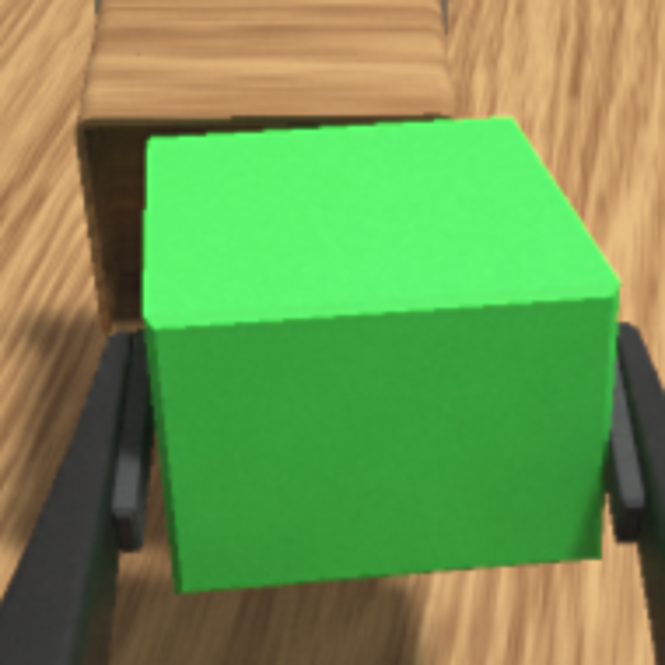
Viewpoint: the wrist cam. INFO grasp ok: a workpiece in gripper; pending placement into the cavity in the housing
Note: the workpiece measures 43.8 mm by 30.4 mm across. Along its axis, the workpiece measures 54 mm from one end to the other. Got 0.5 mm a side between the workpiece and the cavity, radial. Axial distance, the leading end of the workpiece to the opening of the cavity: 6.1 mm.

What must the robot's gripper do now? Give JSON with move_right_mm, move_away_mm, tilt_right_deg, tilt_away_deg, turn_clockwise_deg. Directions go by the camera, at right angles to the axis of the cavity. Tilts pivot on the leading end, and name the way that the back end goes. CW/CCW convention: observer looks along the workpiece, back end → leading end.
{"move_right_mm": -8.1, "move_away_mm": 2.4, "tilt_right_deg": -4, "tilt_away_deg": 13, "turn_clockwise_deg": 1}

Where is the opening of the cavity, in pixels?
(271, 234)

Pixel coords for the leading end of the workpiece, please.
(335, 245)

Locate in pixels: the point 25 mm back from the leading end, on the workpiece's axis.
(356, 327)

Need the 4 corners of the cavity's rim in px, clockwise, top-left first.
(83, 126), (450, 123), (438, 330), (110, 334)

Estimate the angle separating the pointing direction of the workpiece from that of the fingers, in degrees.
17

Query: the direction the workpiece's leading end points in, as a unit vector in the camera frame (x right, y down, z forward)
[-0.10, -0.53, 0.84]

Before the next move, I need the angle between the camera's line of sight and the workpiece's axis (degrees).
22

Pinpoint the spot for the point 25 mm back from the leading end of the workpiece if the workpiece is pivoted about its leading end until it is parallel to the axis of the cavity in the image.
(340, 370)
